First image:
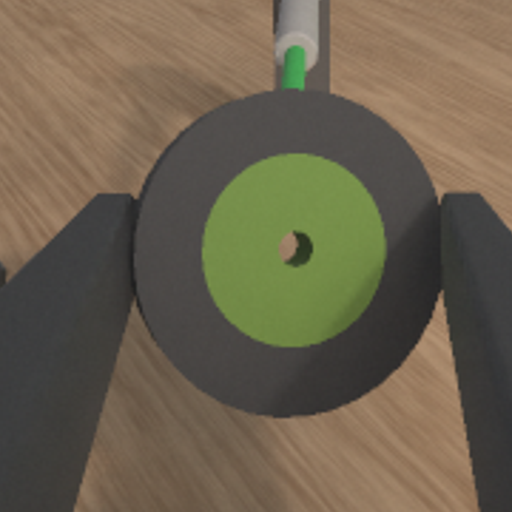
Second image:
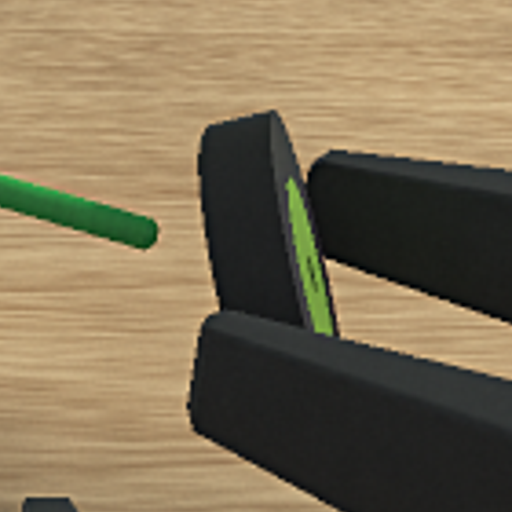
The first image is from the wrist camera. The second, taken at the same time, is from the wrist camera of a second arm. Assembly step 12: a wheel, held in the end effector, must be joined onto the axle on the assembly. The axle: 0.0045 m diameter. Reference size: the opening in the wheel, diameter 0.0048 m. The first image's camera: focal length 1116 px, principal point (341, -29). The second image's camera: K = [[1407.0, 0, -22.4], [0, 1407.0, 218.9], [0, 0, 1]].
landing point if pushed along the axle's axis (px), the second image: (151, 261)
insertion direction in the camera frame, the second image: [-0.89, -0.27, 0.37]
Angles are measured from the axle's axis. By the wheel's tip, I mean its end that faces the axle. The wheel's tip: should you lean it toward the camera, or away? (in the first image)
toward
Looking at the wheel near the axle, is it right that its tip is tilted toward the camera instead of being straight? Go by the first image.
No
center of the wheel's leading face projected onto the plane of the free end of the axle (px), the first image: (284, 205)
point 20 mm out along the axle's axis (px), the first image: (279, 244)
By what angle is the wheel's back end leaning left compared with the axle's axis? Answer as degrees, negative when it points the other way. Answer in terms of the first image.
-13
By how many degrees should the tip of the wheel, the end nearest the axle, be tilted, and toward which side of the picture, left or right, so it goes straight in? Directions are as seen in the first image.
13° to the right
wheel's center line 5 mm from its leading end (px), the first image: (288, 246)
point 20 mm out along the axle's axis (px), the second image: (299, 279)
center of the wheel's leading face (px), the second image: (242, 288)
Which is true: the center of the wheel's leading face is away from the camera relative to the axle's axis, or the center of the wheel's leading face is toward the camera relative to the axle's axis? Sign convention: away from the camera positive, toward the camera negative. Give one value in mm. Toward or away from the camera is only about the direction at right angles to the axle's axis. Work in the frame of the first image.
3.9
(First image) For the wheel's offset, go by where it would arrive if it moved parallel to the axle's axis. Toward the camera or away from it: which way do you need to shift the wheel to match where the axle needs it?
Toward
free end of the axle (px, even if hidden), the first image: (284, 182)
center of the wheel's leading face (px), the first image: (280, 244)
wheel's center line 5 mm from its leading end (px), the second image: (279, 281)
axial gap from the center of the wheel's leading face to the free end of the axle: 12.9 mm
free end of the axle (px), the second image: (154, 236)
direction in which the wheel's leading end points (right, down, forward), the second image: [-0.93, 0.21, 0.31]
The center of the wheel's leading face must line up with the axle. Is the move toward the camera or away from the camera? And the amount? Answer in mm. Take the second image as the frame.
1.9 mm toward
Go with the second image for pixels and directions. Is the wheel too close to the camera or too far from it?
Too far
